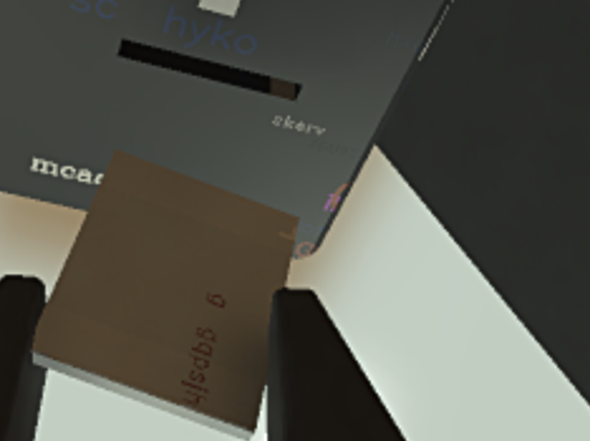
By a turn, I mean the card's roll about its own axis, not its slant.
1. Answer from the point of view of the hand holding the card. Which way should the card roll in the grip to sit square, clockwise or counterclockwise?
counterclockwise
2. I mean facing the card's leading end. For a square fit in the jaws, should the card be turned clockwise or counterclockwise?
clockwise
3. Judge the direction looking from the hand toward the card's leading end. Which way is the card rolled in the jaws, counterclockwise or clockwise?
clockwise
